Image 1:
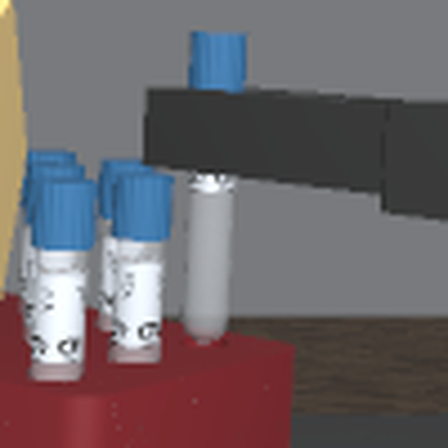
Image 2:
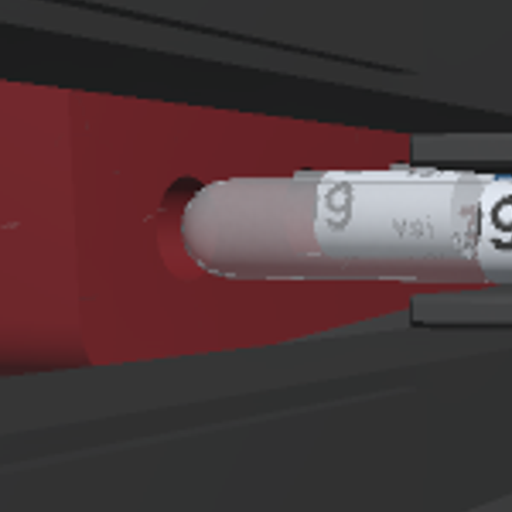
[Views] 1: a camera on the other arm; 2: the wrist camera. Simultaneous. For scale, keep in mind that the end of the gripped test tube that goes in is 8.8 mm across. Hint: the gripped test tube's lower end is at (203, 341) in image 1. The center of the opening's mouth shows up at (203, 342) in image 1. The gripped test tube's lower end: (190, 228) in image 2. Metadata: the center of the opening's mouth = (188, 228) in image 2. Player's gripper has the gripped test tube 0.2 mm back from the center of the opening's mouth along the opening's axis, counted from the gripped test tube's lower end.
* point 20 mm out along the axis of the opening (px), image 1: (209, 239)
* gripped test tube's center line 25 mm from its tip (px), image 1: (210, 212)
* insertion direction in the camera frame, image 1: [-0.05, 1.00, -0.03]
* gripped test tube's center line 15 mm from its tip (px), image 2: (343, 230)
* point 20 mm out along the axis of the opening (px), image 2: (393, 230)
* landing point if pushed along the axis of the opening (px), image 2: (188, 228)
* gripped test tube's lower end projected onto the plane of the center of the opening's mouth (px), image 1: (203, 342)
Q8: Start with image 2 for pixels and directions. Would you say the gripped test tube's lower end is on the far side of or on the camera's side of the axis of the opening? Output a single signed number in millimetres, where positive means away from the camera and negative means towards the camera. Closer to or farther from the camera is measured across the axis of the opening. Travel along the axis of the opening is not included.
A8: +0.1
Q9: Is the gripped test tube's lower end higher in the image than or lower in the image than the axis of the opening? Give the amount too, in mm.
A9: 0.0 mm
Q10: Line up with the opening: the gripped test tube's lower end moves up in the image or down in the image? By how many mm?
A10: 0.0 mm
